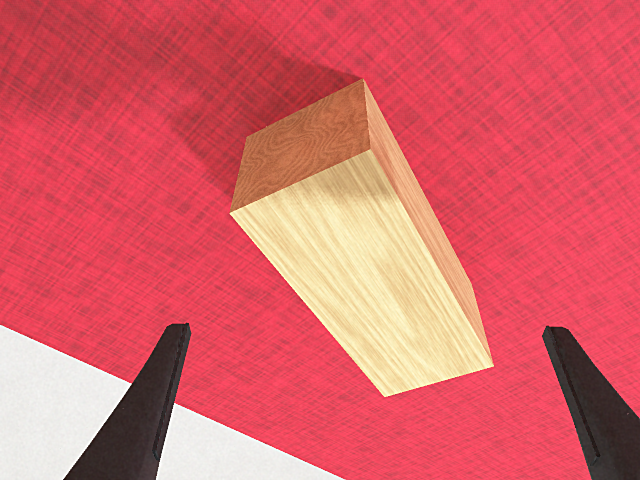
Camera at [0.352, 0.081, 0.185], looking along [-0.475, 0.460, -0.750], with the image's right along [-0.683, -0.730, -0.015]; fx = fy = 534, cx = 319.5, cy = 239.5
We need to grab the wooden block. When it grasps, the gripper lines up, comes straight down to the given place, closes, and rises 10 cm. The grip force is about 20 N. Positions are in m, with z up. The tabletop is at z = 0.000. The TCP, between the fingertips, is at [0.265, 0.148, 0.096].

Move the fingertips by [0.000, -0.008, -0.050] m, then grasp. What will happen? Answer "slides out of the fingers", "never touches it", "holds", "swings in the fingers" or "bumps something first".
slides out of the fingers
